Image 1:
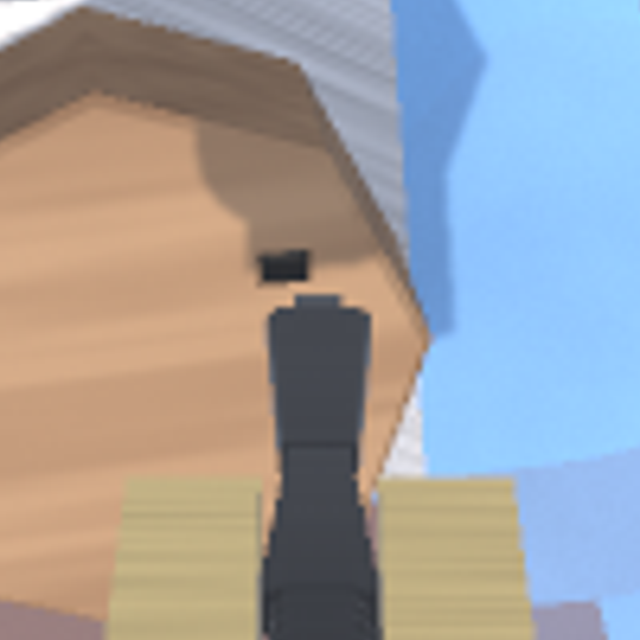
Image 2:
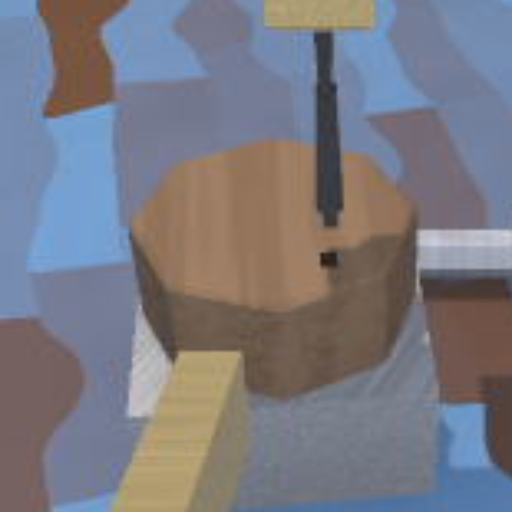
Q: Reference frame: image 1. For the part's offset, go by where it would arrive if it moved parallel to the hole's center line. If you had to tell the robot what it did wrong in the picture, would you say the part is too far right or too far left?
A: I'd say it's too far right.
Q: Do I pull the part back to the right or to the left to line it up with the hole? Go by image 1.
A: left
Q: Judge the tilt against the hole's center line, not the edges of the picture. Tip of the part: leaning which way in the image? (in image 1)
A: Right
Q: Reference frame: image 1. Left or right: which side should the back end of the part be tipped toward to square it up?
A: Right
